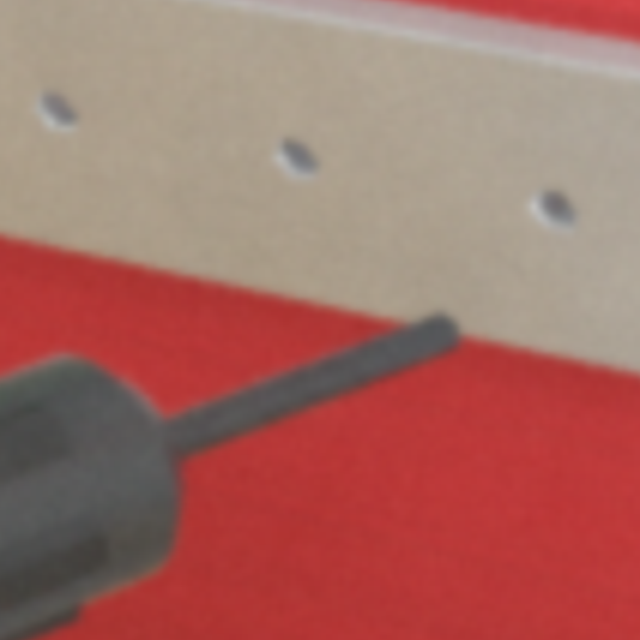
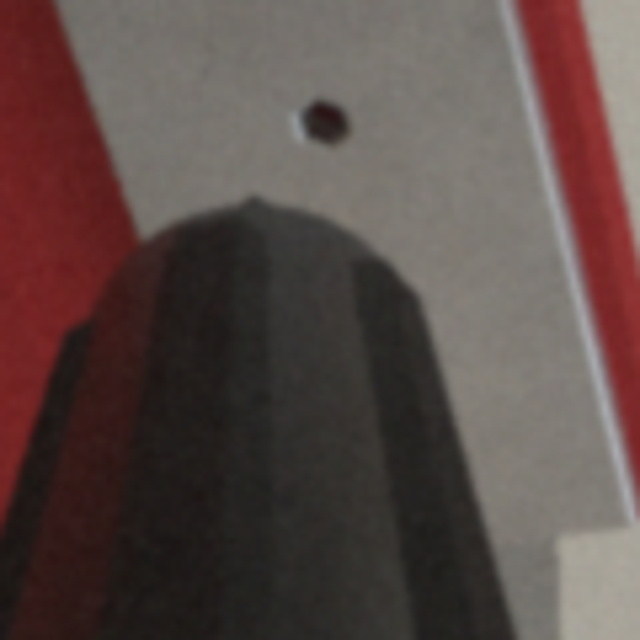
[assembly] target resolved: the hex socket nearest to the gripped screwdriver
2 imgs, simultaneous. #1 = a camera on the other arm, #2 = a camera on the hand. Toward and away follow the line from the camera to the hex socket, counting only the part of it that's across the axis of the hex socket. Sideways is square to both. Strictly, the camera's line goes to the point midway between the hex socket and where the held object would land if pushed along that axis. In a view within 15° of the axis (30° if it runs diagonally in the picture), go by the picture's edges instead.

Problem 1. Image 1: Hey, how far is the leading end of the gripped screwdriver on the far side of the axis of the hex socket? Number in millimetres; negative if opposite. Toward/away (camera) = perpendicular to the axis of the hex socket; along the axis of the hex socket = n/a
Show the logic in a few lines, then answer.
Image 1: leading end at [449, 331], hex socket at [554, 210]
Image 2: leading end at [254, 219], hex socket at [322, 124]
Let g be the gap along the axis, d the offset away from image 1's camera, and s the offset to the right in image 1
s ≈ 0.3 mm
In image 1 it looks 13.4 mm out along the axis: 0.77 g + 0.64 d = 13.4
In image 2 it looks -1.9 mm across the axis (right is positive): -0.99 d - 0.15 s = -1.9
Solving: g = 15.8 mm, d = 1.9 mm
Answer: 1.9

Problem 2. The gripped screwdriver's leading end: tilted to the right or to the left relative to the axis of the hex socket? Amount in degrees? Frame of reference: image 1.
Right, 21°

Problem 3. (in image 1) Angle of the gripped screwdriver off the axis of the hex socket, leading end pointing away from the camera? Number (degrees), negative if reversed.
3

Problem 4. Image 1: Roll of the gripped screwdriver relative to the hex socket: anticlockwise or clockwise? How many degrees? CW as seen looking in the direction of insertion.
Can't tell exactly from this view: somewhere between 25° clockwise and 5° anticlockwise. A closer look or another angle would help.
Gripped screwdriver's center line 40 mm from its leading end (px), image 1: [41, 491]
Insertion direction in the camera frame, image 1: [0.39, -0.61, 0.68]
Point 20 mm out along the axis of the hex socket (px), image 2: [268, 259]
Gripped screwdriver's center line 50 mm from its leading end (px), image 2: [253, 464]
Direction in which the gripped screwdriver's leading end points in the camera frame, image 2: [-0.23, -0.18, 0.96]
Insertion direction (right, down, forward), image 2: [0.00, -0.46, 0.89]
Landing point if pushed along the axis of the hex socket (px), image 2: [298, 116]
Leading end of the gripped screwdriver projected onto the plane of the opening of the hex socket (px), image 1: [547, 223]

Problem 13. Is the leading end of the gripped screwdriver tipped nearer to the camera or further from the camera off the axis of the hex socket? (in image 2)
Further

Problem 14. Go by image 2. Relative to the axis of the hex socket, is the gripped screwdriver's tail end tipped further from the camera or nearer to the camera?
Nearer
